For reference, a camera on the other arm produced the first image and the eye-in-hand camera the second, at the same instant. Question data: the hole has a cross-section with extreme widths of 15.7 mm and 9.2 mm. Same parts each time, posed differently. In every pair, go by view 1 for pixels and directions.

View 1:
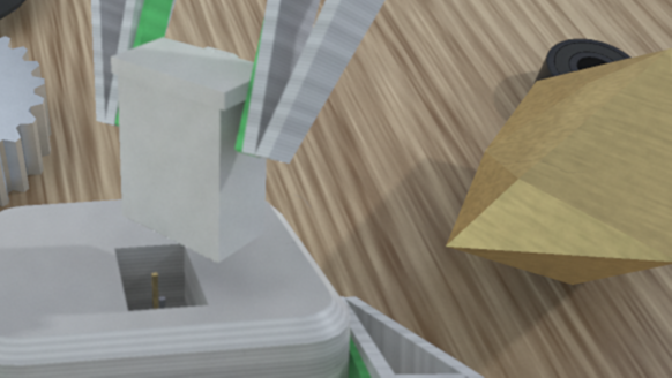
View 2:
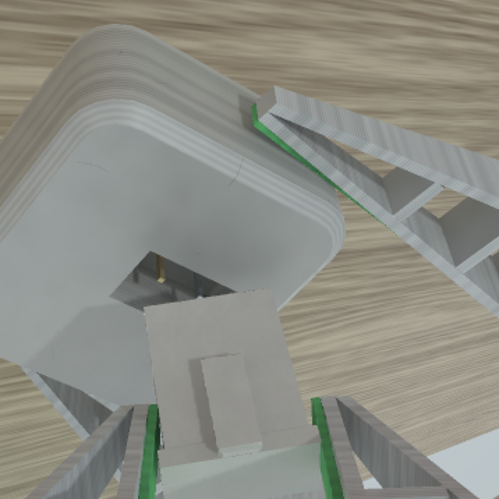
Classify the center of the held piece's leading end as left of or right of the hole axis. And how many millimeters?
Right, 4.2 mm
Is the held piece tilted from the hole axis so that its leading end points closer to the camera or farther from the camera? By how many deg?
Farther, 6 deg
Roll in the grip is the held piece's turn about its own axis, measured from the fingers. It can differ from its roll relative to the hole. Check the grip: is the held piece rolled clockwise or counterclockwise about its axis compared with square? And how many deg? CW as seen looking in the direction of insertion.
0 deg
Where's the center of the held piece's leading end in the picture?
(191, 225)
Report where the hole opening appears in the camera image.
(158, 274)

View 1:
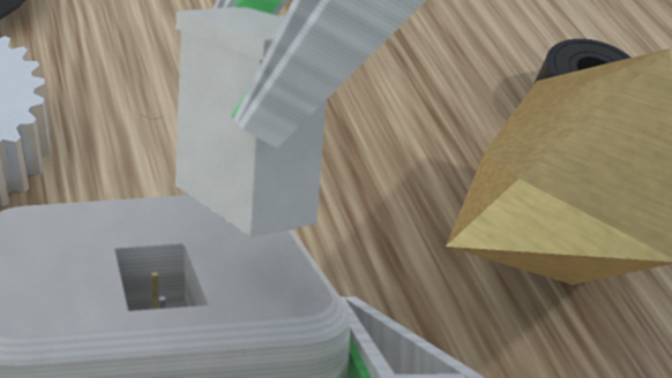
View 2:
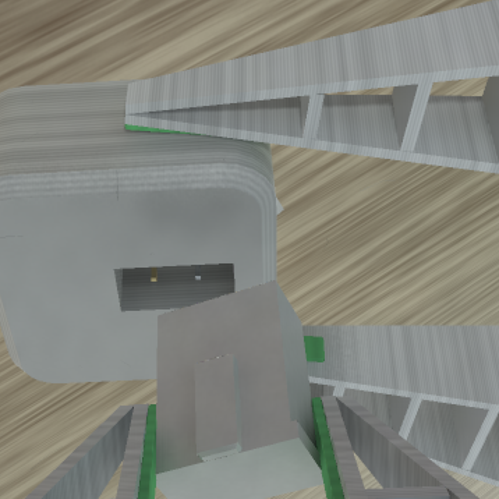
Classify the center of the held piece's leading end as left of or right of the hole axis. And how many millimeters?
Right, 9.9 mm
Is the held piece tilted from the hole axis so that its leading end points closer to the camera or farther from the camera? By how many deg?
Closer, 1 deg
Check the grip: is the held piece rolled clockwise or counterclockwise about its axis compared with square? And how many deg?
Counterclockwise, 21 deg
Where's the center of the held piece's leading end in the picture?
(242, 205)
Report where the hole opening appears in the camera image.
(158, 274)
